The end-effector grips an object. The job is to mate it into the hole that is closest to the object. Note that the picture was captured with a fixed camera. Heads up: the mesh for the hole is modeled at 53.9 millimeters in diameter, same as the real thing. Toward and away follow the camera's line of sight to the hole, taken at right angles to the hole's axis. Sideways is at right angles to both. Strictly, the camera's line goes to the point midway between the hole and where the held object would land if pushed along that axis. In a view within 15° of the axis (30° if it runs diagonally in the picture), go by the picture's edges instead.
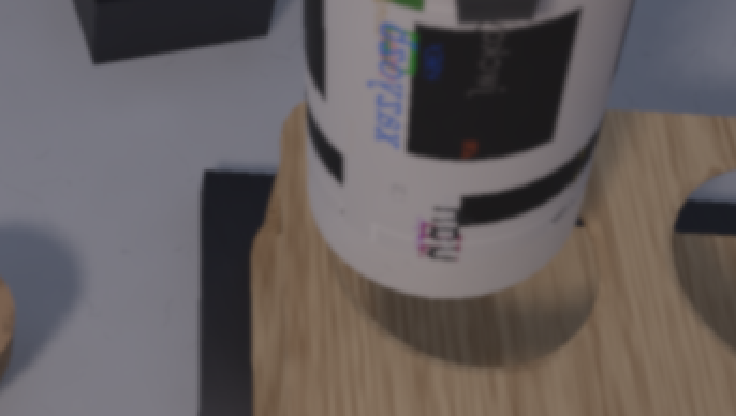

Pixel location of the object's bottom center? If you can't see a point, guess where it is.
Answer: x=441, y=190
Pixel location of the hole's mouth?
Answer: x=468, y=248
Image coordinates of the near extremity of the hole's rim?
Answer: x=422, y=350
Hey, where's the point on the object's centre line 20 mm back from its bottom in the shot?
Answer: x=448, y=127
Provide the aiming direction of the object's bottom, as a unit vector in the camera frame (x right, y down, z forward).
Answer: [0.13, 0.54, 0.83]
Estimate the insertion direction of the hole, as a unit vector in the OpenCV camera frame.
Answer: [-0.05, 0.53, 0.84]
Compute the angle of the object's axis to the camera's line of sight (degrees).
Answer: 36
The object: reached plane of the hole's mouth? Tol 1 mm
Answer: No
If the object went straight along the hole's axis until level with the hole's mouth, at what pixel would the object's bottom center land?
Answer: x=422, y=234
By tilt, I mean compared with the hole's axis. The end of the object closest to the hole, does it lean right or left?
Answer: It leans right.
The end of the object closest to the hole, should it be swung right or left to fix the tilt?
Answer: It should be swung left.
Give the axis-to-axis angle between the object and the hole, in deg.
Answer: 11
